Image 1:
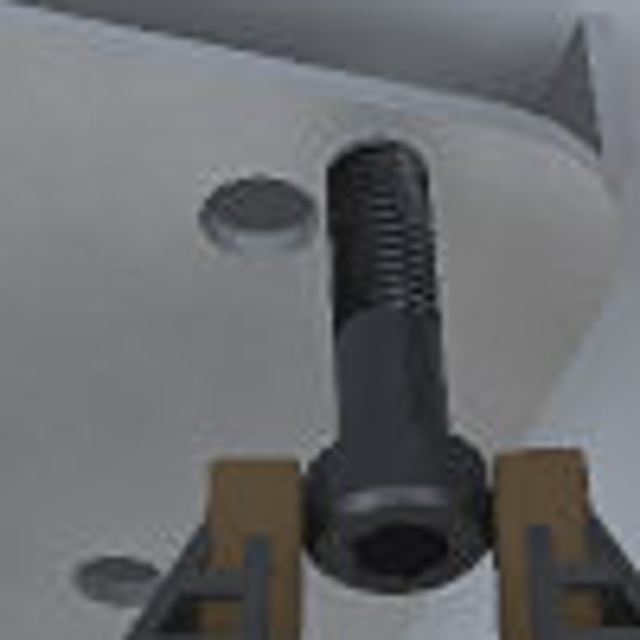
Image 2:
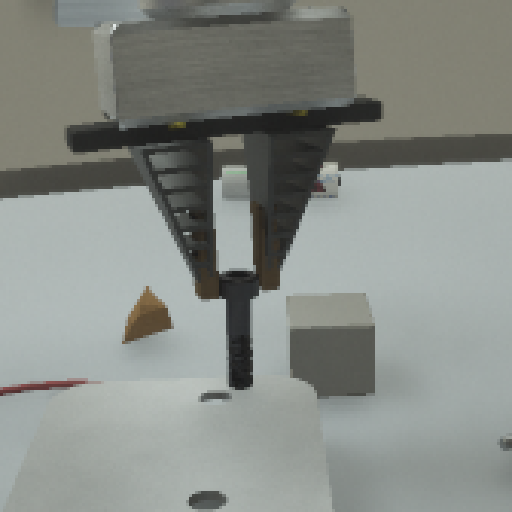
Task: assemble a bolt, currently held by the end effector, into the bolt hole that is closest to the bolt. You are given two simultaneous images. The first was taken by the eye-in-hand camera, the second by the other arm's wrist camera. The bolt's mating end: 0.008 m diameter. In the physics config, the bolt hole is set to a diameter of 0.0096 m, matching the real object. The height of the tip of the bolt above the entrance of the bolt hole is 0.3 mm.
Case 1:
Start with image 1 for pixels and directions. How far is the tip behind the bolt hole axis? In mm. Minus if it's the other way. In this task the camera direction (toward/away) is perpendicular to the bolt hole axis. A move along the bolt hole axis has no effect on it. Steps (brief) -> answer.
Image 1: tip at [376, 172], bolt hole at [259, 219]
Image 2: tip at [240, 384], bolt hole at [215, 398]
Let g be the gap along the axis, d the offset away from image 1's camera, and s the offset to the right in image 1
s ≈ 9.0 mm
In image 1 it looks -3.9 mm out along the axis: 0.73 g + 0.68 d - 0.03 s = -3.9
In image 2 it looks 3.5 mm out along the axis: 0.9 g - 0.44 d + 0.09 s = 3.5
Solving: g = 0.2 mm, d = -5.6 mm
Final answer: -5.6
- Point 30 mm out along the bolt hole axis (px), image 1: [245, 533]
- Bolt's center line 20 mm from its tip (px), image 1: [389, 374]
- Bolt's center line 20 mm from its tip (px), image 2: [238, 323]
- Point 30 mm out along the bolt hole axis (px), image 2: [208, 303]
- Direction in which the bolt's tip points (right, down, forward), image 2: [0.03, 0.93, 0.36]
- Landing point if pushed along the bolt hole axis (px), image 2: [240, 385]
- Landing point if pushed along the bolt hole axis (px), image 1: [376, 169]
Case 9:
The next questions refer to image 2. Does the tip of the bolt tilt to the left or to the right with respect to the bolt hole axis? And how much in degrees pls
2 deg left
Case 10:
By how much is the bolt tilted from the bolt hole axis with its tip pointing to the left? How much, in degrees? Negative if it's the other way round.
2
